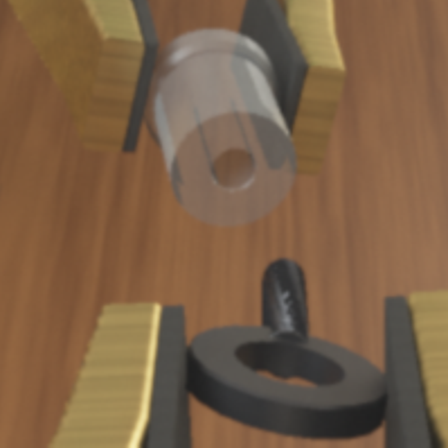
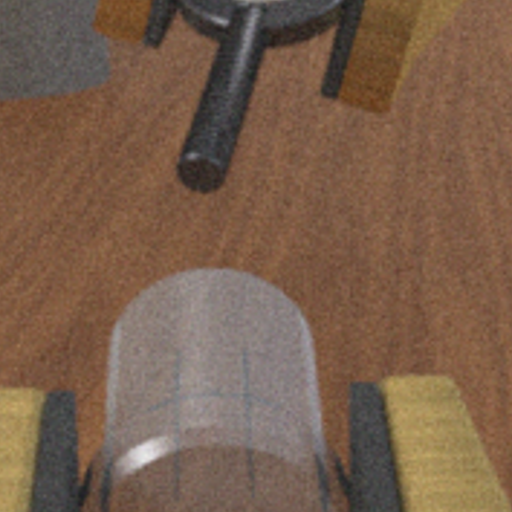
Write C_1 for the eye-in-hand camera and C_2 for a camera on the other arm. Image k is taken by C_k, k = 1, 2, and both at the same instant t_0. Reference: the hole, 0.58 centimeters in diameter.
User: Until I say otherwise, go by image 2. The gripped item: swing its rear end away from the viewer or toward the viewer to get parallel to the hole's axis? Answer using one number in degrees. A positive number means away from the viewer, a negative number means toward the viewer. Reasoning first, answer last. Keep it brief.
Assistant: Leading end at (199, 175)
20 mm back along its center line: (242, 48)
If it were straight, that would be at (198, 86)
The difference has a component of 41.1 px toward the viewer
At about 8.75 px/mm, that's 41.1 / 8.75 = 4.7 mm
Its rear end leans asin(4.7 / 20) = 14° that way, so its leading end points away from the viewer
=> 14
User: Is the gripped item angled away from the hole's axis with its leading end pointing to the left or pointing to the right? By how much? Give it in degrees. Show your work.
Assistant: Leading end at (199, 175)
20 mm back along its center line: (242, 48)
If it were straight, that would be at (198, 86)
The difference has a component of 44.4 px to the right
At about 9.59 px/mm, that's 44.4 / 9.59 = 4.6 mm
Its rear end leans asin(4.6 / 20) = 13° that way, so its leading end points to the left
=> 13° left
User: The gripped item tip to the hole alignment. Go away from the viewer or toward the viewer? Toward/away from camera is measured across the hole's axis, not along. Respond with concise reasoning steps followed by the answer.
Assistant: Image 2: leading end at (199, 175), hole at (211, 358)
Image 1: leading end at (283, 278), hole at (234, 169)
Let g be the gap along the axis, d the offset away from image 2's camera, and s the offset to the right in image 2
s ≈ -0.7 mm
In image 2 it looks 17.0 mm out along the axis: 0.54 g - 0.84 d = 17.0
In image 1 it looks 13.2 mm out along the axis: 0.5 g + 0.76 d - 0.42 s = 13.2
Solving: g = 28.6 mm, d = -1.8 mm
=> Away
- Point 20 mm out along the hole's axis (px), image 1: (260, 250)
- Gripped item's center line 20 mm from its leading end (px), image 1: (285, 337)
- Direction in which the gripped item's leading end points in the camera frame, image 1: [-0.04, -0.04, 1.00]
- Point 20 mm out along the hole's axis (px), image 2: (208, 235)
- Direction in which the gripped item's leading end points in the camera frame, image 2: [-0.20, 0.55, -0.81]
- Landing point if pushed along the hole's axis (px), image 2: (202, 340)
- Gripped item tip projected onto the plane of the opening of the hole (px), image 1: (242, 158)
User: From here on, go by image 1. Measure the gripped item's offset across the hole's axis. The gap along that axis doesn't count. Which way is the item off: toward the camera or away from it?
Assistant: Toward the camera, 1.1 mm.
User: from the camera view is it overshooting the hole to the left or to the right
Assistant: to the right
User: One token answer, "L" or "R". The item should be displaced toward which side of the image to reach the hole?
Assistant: L
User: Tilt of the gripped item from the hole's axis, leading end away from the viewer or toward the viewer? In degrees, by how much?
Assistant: 19° away
